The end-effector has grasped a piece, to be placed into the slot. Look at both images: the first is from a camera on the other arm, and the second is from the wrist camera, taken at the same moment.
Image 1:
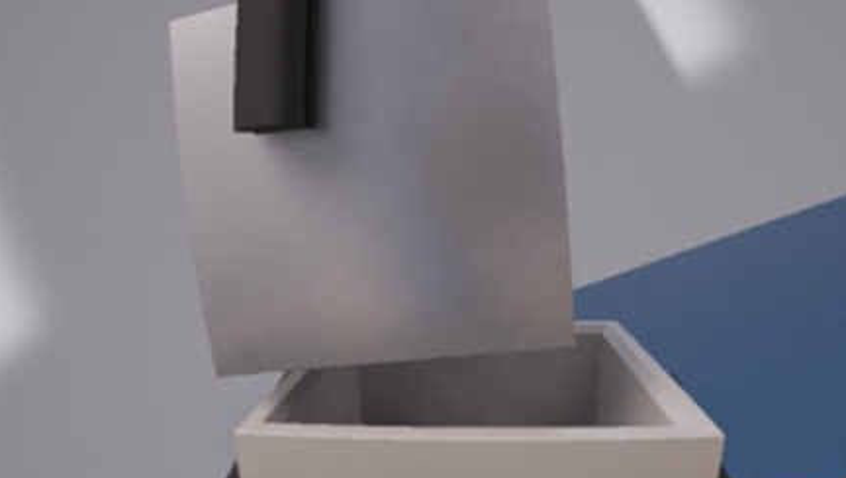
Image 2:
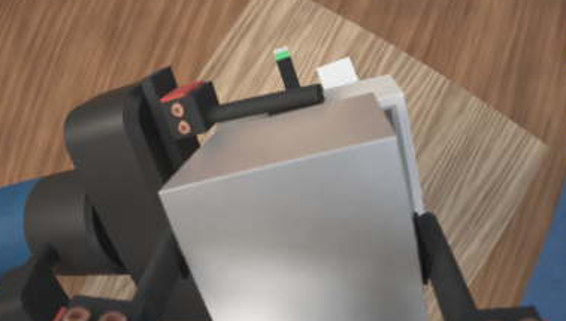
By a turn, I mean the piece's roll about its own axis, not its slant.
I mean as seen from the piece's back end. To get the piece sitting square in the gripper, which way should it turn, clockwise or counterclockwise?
clockwise

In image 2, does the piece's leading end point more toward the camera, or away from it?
away

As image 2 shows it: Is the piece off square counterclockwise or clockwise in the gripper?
counterclockwise
